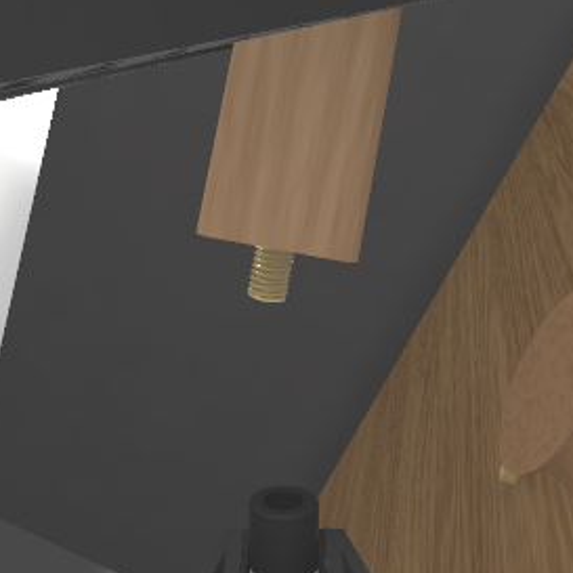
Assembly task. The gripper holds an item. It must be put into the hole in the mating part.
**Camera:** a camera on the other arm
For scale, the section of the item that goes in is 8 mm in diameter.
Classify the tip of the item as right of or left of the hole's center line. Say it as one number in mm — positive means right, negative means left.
-3.4

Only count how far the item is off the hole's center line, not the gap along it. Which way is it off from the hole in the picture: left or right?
Left

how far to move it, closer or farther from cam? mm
farther, 2.5 mm

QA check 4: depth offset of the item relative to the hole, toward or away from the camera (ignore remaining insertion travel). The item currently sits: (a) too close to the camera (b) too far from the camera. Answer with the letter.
a

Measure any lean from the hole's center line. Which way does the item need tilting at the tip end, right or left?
Right

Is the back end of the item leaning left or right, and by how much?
Right, 10°

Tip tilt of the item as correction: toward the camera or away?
As correction, the tip should be tilted 8° toward the camera.

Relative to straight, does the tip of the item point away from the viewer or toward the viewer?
away
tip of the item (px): (266, 296)
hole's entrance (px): (283, 500)
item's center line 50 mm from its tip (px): (315, 32)
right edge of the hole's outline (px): (304, 500)
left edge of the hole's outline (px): (262, 500)
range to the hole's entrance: 16.0 cm
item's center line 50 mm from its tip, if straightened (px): (265, 32)
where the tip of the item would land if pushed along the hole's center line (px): (267, 505)
